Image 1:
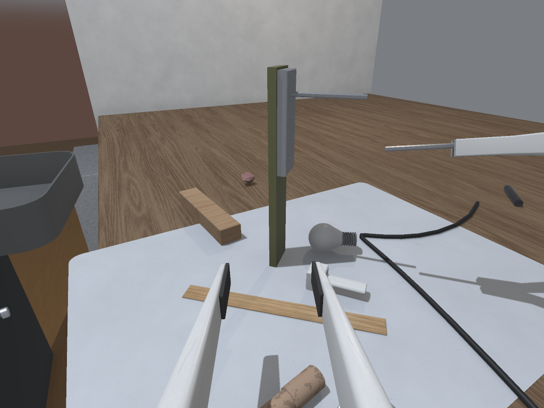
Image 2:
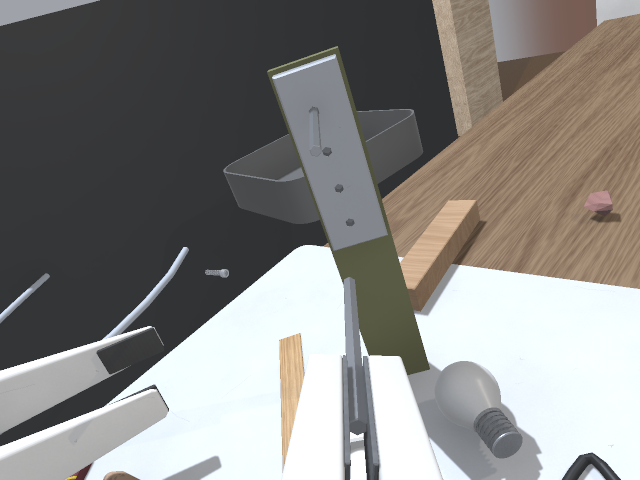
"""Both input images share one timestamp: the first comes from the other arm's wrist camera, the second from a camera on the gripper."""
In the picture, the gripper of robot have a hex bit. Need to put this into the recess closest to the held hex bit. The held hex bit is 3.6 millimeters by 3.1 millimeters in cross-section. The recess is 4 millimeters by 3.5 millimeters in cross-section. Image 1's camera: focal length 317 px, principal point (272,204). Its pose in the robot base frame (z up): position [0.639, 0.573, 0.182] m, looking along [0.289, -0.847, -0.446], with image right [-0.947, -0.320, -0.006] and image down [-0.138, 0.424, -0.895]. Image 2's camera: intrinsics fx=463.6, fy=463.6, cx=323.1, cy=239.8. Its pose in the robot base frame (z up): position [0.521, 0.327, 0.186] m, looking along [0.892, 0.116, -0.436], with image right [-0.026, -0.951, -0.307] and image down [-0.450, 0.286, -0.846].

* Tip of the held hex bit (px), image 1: (384,149)
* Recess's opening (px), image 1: (290,138)
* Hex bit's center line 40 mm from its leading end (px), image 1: (448,145)
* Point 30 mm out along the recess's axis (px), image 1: (328,141)
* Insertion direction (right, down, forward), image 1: [-0.95, -0.14, 0.29]
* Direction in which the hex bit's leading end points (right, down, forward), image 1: [-0.93, -0.01, 0.36]
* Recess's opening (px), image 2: (339,188)
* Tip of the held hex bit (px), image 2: (349,282)
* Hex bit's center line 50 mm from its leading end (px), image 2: (355,394)
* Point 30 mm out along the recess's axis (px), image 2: (343,217)
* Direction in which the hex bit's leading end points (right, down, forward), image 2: [0.03, -0.32, 0.95]
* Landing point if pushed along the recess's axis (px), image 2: (336,193)
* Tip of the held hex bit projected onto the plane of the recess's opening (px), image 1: (289,141)

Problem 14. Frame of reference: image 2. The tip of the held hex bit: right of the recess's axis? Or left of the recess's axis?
Left

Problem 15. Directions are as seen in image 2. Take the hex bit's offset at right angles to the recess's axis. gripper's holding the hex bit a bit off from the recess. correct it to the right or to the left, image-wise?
to the right

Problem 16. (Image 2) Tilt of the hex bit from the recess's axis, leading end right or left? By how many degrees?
Right, 2 degrees

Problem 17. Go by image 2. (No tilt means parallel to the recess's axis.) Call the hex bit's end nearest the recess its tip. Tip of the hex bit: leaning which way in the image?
Right

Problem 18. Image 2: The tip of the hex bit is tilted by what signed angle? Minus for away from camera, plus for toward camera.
-8°

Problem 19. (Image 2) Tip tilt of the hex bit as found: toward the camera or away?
As found, the tip is tilted 8° away from the camera.

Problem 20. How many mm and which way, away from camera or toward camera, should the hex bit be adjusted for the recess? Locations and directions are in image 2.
1.8 mm toward the camera.

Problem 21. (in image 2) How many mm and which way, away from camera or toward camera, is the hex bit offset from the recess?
1.8 mm away from the camera.

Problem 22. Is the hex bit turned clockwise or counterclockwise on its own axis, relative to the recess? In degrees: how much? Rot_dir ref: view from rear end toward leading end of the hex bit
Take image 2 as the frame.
Unclear from this view: somewhere between 22 degrees clockwise and 7 degrees counterclockwise. A closer look or another angle would help.

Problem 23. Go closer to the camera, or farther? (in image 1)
Farther.

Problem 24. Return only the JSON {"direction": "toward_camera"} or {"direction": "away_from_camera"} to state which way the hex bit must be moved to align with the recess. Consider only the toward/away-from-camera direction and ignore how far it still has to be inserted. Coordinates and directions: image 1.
{"direction": "away_from_camera"}
